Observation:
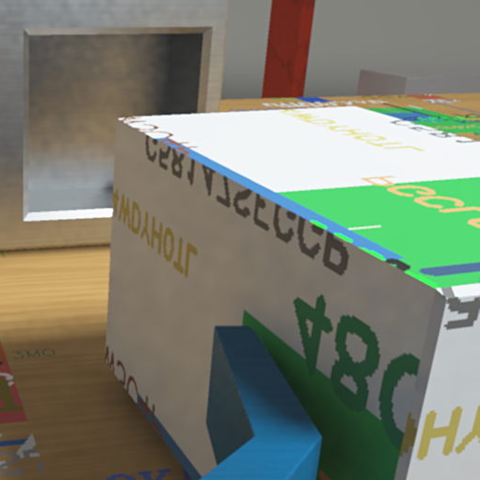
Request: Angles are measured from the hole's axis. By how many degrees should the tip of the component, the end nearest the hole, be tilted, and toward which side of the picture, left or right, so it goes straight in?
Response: 4° to the right
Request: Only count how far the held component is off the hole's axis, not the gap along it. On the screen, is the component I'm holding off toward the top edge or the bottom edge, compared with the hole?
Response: bottom
